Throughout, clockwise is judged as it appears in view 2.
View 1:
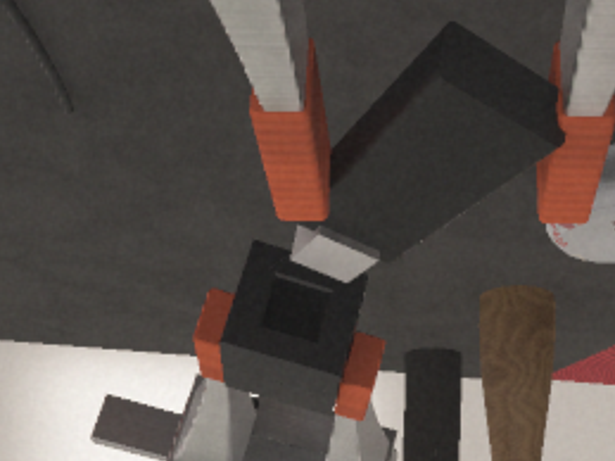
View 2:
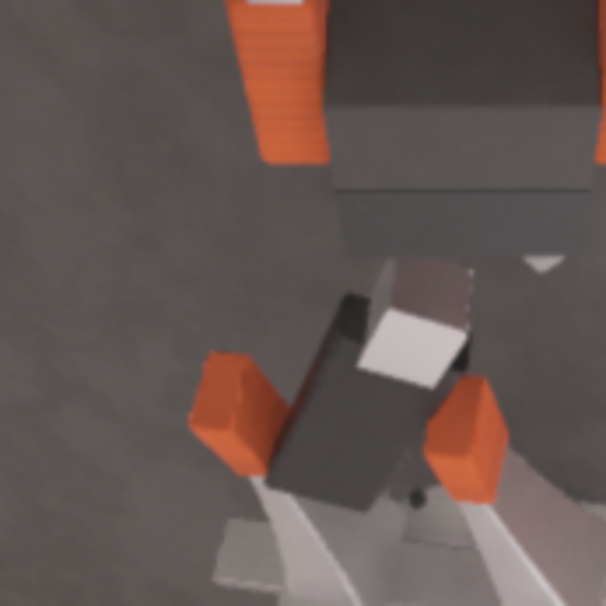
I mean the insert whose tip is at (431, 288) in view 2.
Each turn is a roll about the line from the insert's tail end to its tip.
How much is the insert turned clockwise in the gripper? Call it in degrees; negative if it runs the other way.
-11
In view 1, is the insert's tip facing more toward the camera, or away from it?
Away
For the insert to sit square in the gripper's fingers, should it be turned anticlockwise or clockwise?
Clockwise
